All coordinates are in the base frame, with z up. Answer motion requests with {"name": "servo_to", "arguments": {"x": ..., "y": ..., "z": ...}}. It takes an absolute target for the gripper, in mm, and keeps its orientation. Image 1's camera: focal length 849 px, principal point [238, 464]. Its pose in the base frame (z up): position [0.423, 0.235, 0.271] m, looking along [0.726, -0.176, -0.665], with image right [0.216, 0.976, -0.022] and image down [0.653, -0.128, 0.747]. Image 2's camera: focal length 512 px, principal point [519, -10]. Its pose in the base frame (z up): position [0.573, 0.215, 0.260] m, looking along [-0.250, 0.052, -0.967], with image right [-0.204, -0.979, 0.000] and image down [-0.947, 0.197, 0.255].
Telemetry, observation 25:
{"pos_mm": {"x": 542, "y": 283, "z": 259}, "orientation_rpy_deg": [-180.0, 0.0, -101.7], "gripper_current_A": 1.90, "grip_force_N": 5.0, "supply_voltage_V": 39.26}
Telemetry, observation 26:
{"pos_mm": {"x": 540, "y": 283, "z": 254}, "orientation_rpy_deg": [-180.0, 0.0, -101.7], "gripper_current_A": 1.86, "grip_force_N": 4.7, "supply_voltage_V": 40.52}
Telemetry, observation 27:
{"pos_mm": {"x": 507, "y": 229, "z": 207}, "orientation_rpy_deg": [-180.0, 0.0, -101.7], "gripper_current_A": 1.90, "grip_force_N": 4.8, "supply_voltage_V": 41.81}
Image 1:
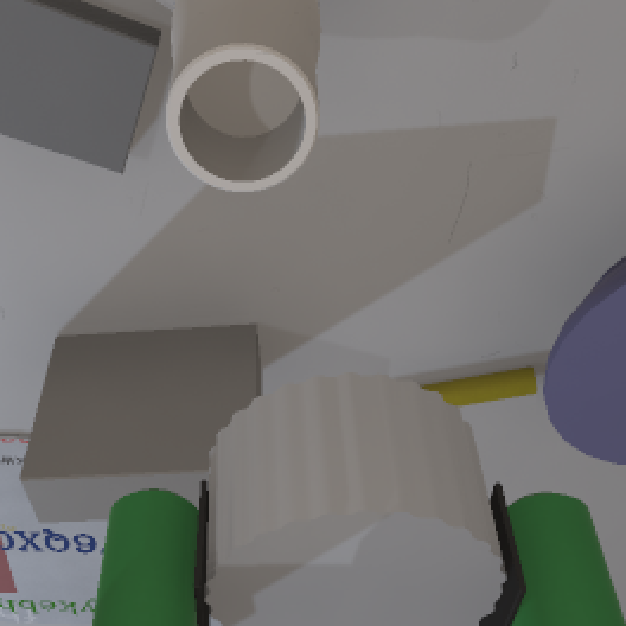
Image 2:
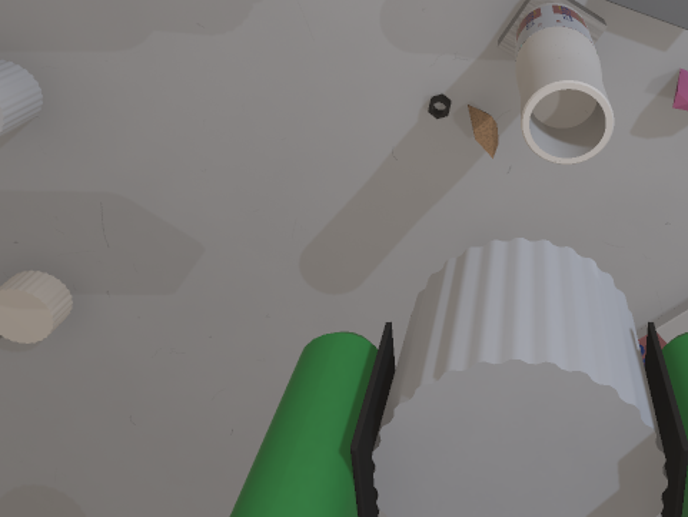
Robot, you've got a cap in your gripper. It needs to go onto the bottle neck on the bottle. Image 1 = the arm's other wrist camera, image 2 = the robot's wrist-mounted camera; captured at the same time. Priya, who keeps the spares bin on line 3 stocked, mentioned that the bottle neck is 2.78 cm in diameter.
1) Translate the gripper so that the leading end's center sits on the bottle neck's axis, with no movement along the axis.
{"name": "servo_to", "arguments": {"x": 497, "y": 217, "z": 207}}
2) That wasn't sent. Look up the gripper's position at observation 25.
{"x": 542, "y": 283, "z": 259}
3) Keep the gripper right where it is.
{"name": "servo_to", "arguments": {"x": 507, "y": 229, "z": 207}}
